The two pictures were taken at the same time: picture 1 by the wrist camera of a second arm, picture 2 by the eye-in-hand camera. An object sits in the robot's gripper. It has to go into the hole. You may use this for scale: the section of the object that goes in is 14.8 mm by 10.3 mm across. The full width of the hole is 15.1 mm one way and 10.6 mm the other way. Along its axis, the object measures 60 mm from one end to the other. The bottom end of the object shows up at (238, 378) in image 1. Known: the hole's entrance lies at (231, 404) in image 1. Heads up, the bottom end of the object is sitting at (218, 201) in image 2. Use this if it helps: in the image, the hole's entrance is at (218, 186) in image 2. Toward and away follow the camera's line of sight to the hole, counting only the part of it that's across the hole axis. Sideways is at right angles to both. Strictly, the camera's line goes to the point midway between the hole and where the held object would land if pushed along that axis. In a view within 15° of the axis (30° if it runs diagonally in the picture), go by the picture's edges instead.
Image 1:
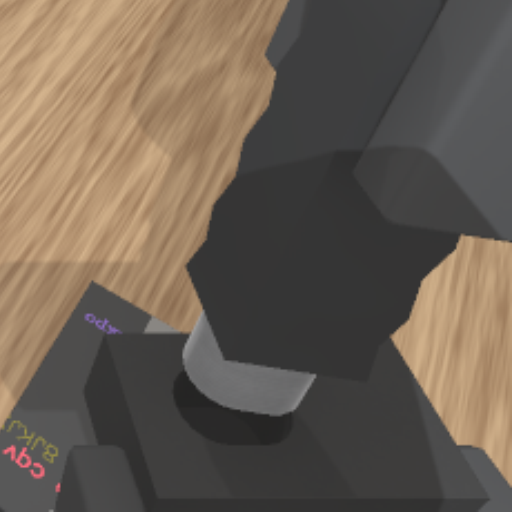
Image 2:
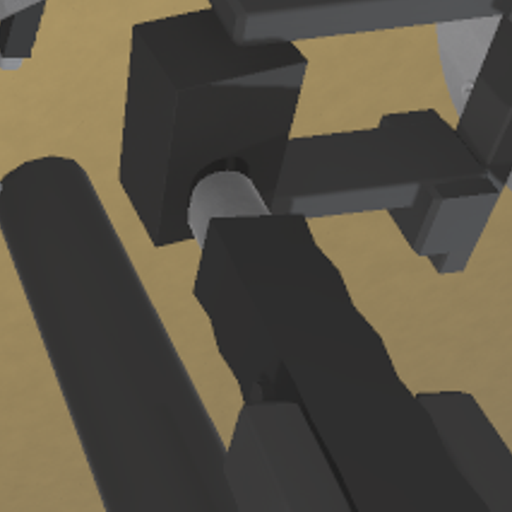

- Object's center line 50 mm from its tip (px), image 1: (410, 66)
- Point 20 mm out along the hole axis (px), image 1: (282, 317)
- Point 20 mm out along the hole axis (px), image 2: (283, 288)
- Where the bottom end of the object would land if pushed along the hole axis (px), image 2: (209, 186)
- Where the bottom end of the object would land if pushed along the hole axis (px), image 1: (231, 391)
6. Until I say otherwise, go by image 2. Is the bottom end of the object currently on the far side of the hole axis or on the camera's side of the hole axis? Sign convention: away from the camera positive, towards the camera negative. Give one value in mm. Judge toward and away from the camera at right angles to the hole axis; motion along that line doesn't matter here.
-1
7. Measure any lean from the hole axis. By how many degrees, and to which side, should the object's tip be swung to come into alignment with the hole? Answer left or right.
4 degrees, left
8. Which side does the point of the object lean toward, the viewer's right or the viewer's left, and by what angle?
The viewer's right, 4°
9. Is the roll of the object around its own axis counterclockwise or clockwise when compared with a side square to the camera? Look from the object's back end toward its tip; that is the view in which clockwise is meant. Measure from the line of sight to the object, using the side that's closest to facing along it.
Clockwise
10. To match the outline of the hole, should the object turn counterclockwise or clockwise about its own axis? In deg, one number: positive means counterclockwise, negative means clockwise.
6
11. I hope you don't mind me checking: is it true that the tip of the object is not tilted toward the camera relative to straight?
Yes
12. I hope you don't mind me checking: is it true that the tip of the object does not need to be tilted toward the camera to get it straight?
No
